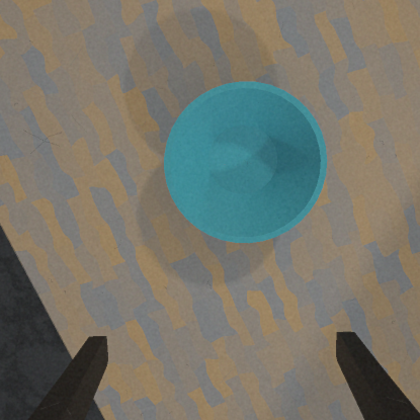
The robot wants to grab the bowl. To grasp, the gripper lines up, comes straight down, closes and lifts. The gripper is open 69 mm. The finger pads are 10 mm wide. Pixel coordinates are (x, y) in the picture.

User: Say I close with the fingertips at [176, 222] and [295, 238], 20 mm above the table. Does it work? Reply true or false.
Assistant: false
